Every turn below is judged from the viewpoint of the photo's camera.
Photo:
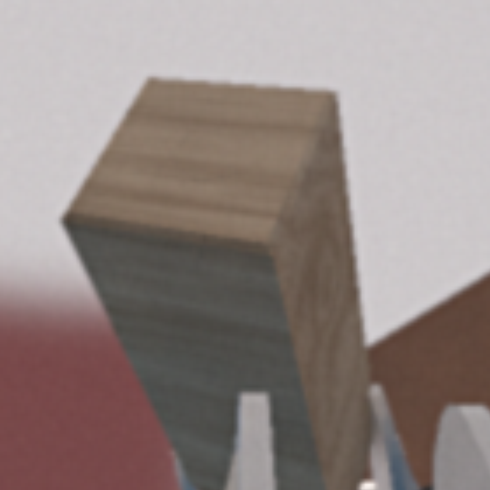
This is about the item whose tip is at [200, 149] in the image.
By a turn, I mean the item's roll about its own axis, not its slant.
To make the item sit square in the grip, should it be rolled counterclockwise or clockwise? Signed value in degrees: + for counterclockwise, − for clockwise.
+29
